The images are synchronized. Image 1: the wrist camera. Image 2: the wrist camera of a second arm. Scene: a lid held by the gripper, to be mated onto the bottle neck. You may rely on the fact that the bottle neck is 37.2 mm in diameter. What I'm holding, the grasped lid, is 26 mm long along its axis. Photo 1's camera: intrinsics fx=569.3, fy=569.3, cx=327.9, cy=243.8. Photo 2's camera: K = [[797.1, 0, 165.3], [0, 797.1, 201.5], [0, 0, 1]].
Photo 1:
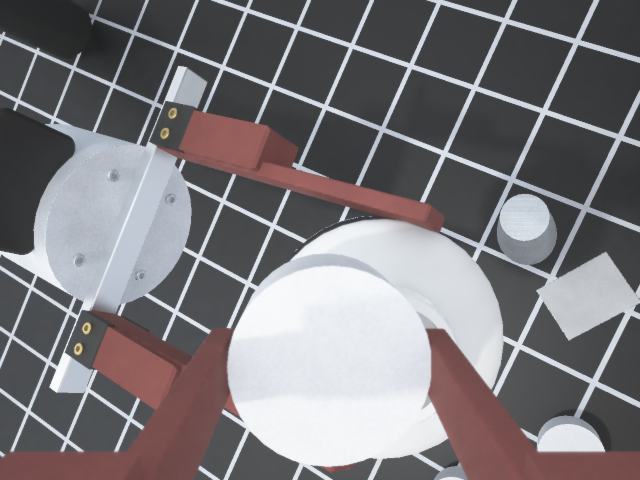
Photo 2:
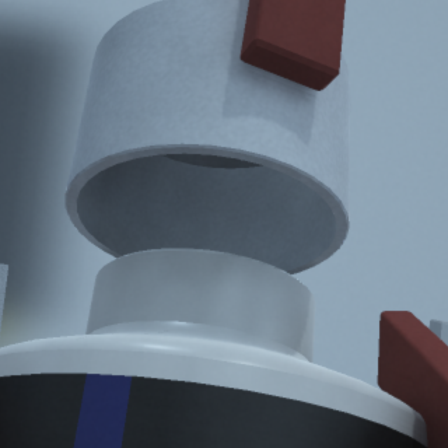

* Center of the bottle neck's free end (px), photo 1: [390, 362]
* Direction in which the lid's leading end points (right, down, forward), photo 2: [-0.12, 0.87, -0.48]
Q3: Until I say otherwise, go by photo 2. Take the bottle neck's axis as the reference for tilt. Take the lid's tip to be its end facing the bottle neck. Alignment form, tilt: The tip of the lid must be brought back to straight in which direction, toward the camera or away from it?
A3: The tip must be brought back 2° away from the camera.
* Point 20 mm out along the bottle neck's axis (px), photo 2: [216, 189]
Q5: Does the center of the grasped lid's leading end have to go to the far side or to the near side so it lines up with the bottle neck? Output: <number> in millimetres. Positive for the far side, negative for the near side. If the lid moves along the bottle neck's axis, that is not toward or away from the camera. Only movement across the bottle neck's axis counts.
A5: +18.8
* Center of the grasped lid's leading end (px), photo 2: [204, 224]
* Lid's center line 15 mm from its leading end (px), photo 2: [213, 142]
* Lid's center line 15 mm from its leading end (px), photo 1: [328, 352]
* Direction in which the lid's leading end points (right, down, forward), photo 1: [-0.04, -0.09, 1.00]
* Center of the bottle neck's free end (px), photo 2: [204, 292]
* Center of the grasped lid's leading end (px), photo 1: [325, 336]
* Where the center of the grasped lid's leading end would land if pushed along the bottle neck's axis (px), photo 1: [325, 333]
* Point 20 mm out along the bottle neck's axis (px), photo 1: [401, 388]
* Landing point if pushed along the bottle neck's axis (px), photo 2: [201, 246]
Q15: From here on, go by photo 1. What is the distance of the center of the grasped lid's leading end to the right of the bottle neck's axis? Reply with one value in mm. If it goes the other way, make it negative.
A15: -14.9
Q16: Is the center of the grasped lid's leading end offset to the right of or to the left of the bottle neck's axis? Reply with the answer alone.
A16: Left
